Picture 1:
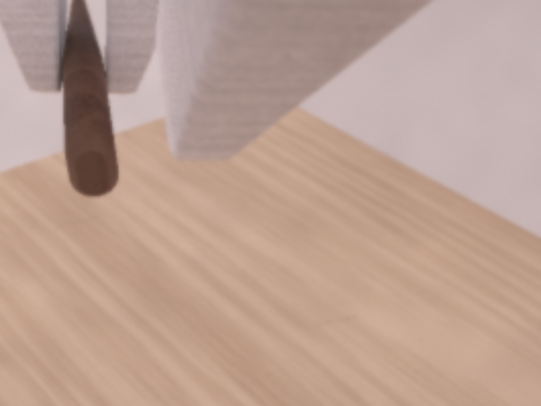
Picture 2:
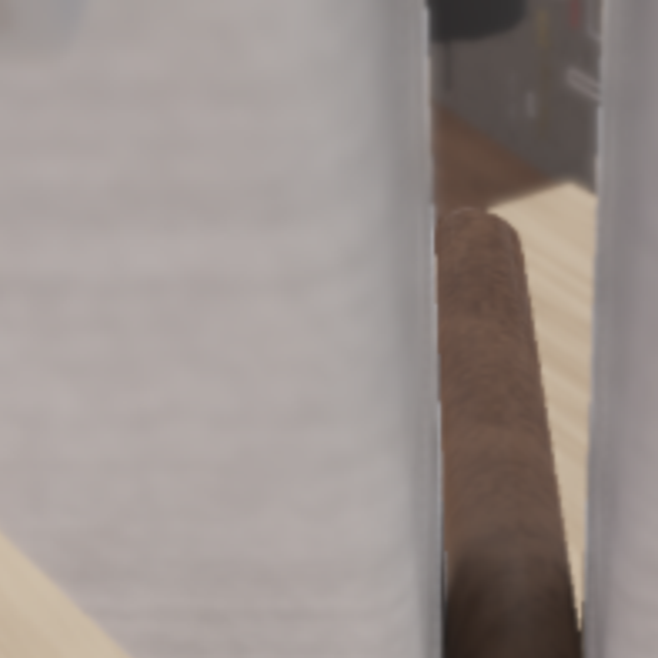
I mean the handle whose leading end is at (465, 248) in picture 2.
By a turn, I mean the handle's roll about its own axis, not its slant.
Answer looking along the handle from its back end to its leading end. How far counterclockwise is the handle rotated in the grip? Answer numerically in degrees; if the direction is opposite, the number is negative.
-9
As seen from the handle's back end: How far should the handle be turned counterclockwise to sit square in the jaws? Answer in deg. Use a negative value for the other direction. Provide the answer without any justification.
9
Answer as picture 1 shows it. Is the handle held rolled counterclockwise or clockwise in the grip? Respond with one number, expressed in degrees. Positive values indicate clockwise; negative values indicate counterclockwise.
-9
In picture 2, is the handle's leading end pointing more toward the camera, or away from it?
away
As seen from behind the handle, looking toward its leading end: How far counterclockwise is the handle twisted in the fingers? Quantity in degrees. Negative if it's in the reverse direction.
-9
